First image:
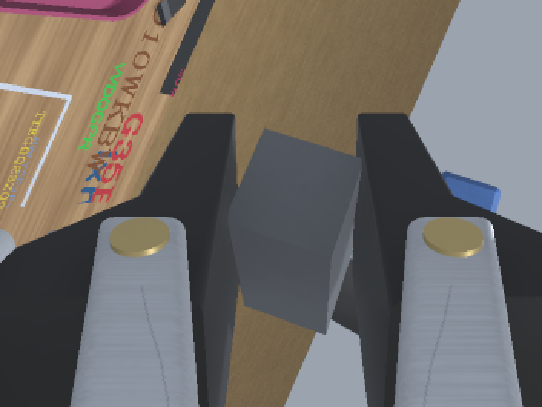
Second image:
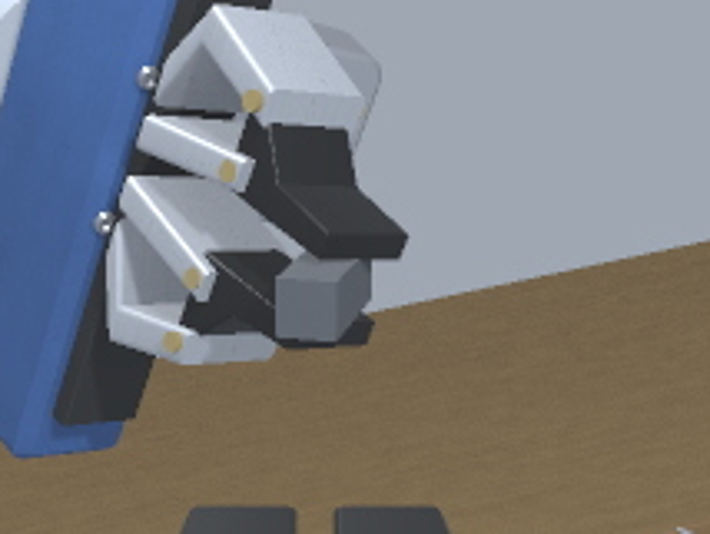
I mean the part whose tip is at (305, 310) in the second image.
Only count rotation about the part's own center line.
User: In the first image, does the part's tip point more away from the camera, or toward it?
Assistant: Away
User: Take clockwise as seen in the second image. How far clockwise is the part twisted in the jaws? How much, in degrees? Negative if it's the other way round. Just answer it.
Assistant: -20
